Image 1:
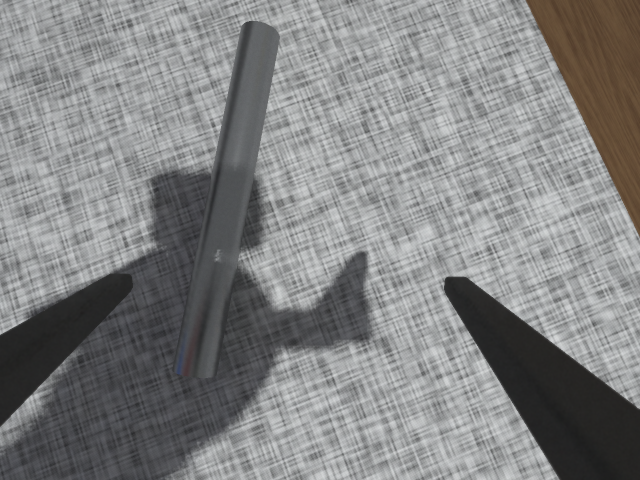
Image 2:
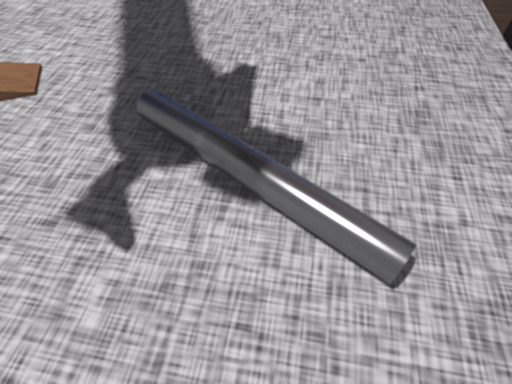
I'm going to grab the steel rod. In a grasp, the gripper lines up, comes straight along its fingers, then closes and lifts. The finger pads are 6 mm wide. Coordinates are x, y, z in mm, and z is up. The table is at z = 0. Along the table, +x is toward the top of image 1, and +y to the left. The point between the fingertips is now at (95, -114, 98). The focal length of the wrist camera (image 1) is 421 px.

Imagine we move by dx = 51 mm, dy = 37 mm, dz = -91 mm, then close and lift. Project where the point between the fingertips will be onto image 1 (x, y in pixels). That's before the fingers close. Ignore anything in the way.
(232, 191)

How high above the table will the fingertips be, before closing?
7 mm

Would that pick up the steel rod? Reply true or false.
true

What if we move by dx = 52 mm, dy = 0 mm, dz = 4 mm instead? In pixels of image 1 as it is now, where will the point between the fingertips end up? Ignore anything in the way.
(288, 116)

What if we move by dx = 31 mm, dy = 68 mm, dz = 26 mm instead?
(18, 161)

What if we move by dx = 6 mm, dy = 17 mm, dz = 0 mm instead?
(234, 264)
